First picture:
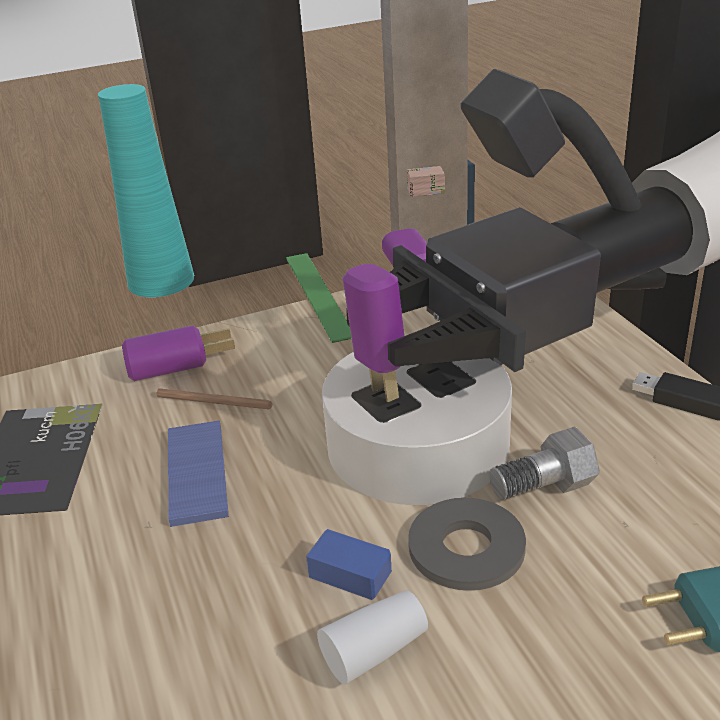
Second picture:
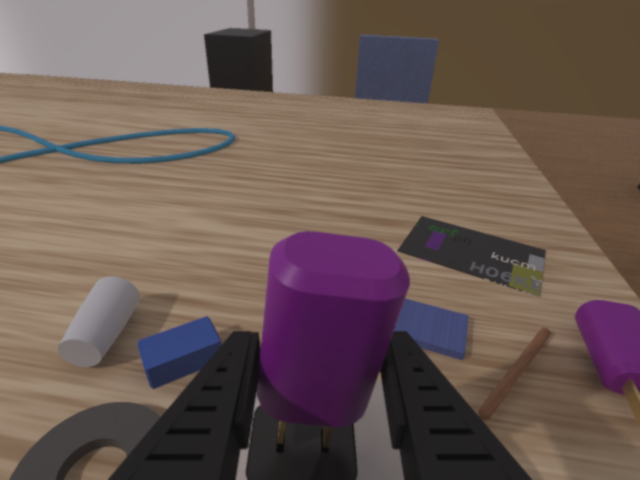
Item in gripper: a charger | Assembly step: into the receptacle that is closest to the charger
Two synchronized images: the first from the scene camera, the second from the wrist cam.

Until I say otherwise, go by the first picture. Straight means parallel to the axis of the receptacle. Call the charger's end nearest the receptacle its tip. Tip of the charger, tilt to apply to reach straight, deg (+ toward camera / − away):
-5°
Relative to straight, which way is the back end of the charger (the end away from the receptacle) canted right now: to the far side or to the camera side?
Far side
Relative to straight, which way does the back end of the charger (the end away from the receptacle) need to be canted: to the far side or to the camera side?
Camera side
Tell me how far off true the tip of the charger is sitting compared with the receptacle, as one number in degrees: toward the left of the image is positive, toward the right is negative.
-4°
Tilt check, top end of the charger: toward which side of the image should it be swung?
Right
